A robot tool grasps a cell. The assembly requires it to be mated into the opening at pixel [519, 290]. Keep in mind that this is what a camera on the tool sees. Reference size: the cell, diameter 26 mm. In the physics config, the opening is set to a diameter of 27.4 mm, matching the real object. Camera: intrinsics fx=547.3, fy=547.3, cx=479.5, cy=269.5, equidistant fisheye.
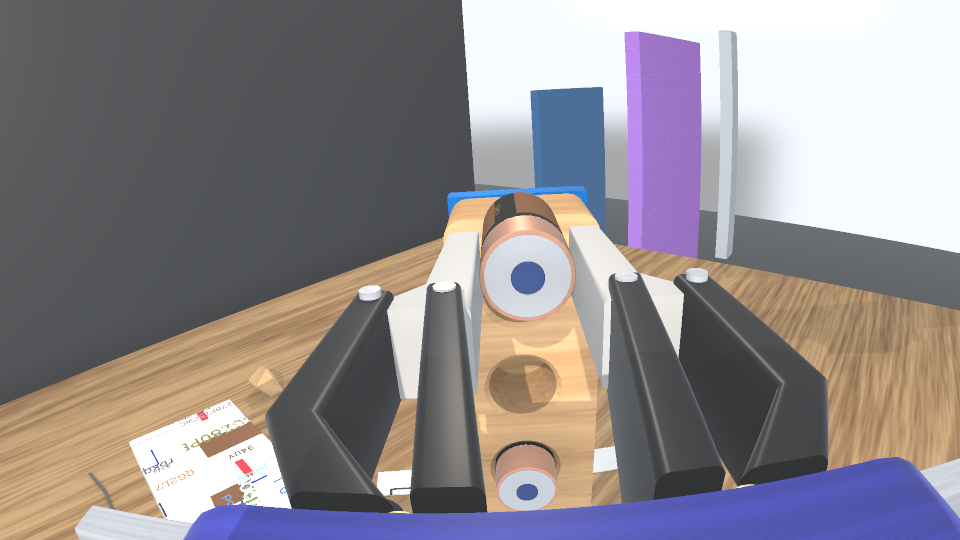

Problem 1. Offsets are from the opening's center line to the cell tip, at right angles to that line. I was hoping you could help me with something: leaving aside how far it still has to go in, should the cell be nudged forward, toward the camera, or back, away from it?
back
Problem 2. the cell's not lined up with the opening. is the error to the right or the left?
to the right
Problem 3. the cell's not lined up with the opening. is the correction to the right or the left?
to the left
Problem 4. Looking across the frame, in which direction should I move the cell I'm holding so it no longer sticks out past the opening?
To the left.
